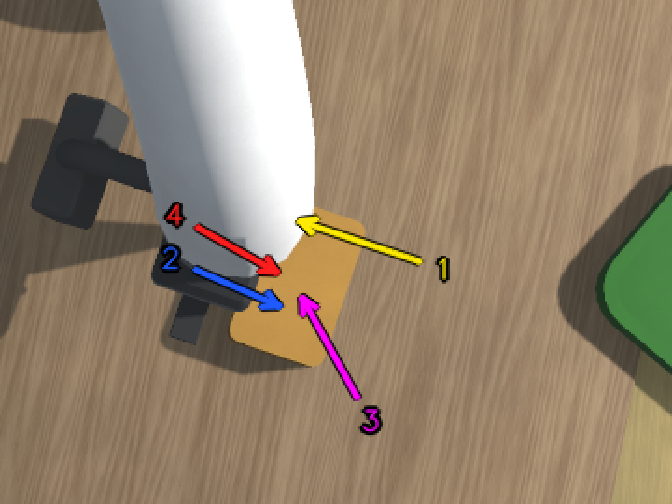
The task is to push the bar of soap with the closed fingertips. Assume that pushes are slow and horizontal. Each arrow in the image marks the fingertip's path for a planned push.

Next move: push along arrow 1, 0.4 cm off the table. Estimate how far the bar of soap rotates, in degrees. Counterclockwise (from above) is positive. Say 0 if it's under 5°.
38
